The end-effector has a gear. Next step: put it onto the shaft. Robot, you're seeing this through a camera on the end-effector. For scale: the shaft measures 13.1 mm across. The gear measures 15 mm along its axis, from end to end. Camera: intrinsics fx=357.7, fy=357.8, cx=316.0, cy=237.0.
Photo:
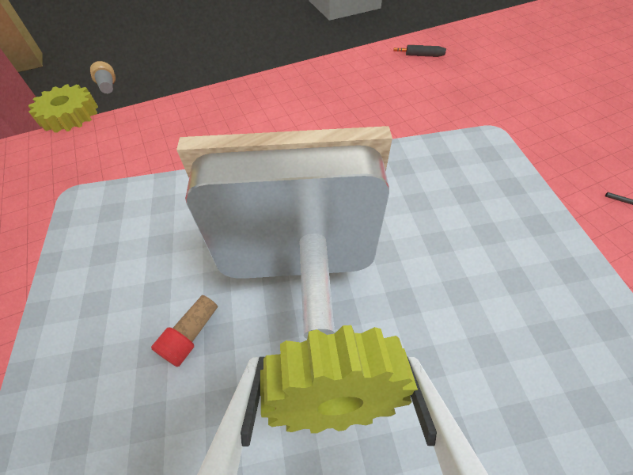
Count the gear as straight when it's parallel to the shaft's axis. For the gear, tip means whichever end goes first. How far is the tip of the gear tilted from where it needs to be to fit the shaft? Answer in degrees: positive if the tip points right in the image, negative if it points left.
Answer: -4°

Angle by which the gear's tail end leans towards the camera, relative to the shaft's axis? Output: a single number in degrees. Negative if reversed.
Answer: +9

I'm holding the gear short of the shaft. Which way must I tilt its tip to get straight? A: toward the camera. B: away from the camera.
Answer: A

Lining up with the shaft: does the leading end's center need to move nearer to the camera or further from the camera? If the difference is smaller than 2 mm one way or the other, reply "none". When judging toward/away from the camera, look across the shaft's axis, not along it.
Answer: further

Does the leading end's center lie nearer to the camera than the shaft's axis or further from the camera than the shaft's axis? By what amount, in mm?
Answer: 13.8 mm nearer
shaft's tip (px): [319, 334]
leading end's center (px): [333, 364]
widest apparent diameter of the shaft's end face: 31 px
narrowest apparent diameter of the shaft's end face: 11 px
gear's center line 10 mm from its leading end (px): [337, 392]
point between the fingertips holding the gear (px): [333, 361]
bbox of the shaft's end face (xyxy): [303, 328, 334, 340]
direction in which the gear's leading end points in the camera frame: [-0.13, -0.70, 0.70]
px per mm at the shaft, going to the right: 2.4
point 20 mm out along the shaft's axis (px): [322, 385]
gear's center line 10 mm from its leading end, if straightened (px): [335, 393]
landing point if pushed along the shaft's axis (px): [329, 321]
